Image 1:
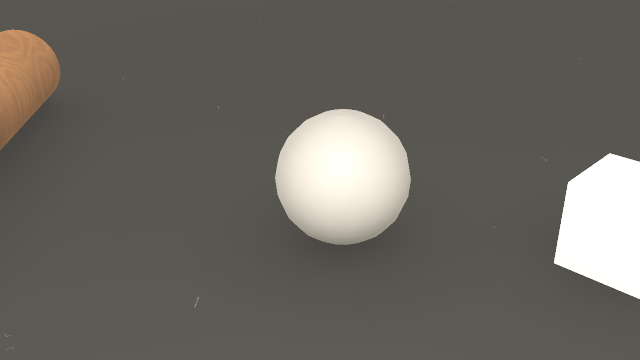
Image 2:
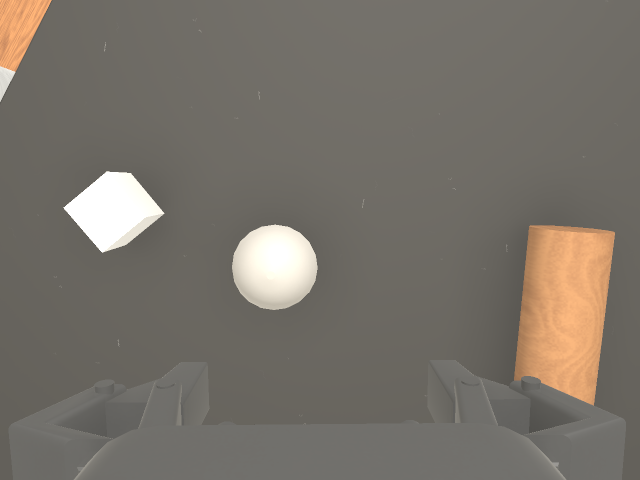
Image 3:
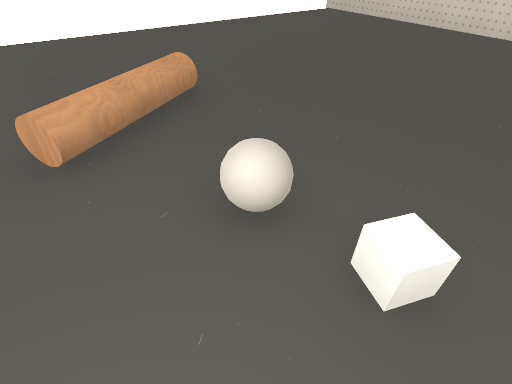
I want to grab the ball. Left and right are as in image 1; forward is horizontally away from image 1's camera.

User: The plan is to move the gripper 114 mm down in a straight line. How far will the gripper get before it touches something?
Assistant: About 95 mm
